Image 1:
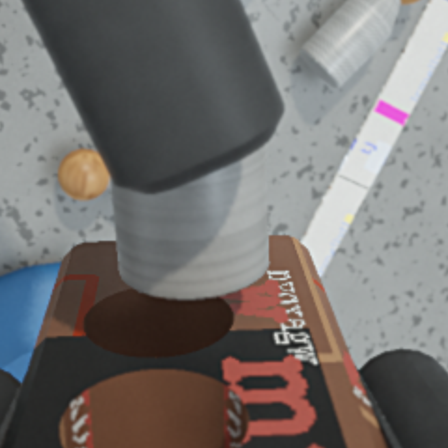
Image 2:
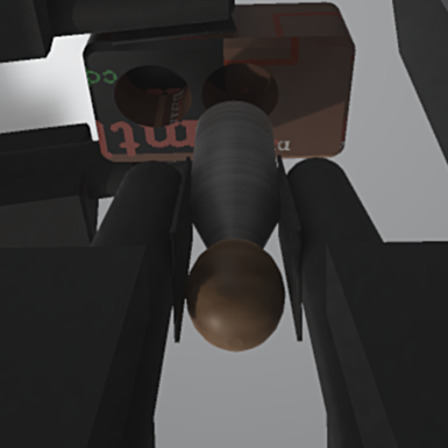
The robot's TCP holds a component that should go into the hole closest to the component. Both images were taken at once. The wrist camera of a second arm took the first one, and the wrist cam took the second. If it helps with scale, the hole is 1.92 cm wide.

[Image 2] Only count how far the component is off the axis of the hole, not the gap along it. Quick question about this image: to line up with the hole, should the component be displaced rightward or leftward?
It should be displaced rightward.

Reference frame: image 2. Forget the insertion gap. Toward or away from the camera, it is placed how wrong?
Too far away from the camera

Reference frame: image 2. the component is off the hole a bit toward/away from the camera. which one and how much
away, 4.7 mm

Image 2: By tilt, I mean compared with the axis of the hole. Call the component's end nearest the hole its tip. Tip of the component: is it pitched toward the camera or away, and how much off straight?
Away, 2°
